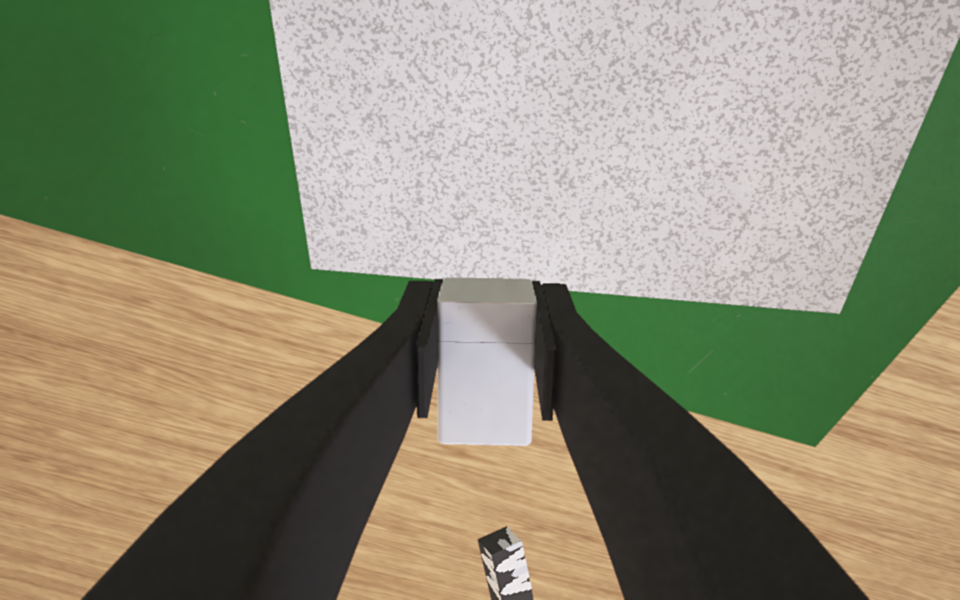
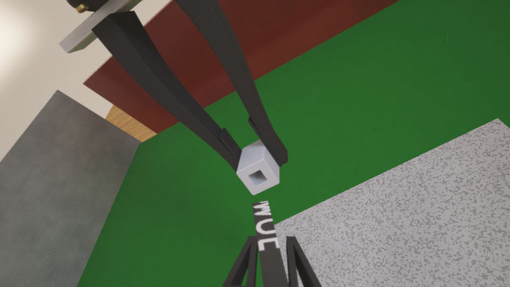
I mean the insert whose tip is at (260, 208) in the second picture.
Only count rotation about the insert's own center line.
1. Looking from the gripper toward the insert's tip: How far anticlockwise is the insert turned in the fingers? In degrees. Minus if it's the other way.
6
